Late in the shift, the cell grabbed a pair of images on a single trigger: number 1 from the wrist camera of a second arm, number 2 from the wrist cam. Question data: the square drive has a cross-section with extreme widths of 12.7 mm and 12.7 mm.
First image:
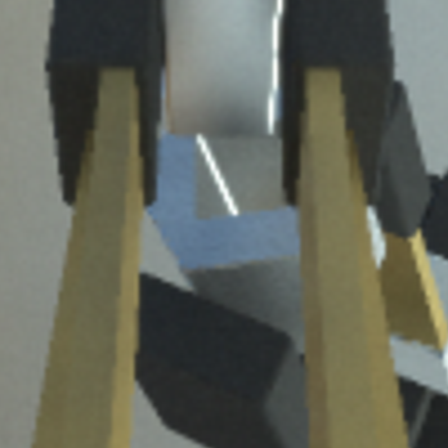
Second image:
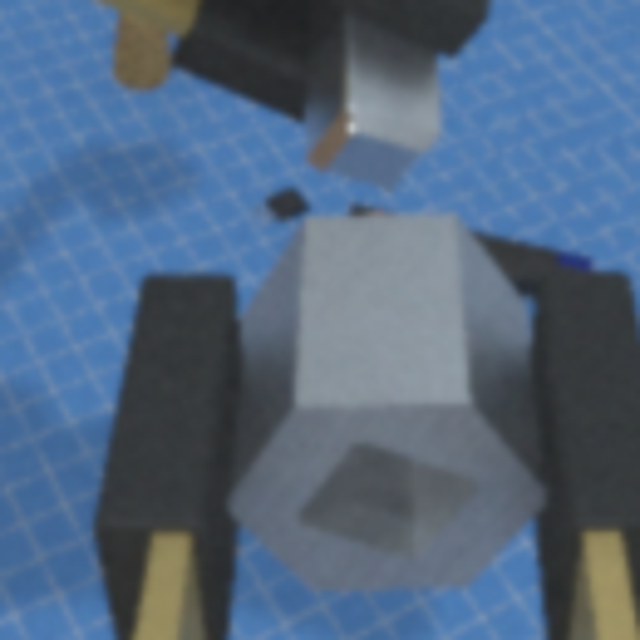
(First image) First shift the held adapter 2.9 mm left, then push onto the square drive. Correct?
No. Swing the held adapter's tail end 14° left and 7° to the far side, pivoting on its leading end. Then make that move, and slide it straight on.
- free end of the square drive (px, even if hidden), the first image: (220, 93)
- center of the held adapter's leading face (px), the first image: (241, 168)
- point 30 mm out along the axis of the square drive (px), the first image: (220, 194)
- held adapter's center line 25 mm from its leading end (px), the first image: (281, 259)
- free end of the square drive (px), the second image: (372, 161)
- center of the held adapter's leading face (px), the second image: (384, 307)
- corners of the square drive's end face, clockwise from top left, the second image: (352, 125), (432, 149), (391, 195), (313, 173)
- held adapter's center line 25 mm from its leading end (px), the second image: (386, 493)
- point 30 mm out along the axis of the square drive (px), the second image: (372, 391)
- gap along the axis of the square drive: 21.3 mm
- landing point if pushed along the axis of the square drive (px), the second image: (383, 148)
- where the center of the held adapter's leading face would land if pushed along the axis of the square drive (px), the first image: (243, 93)
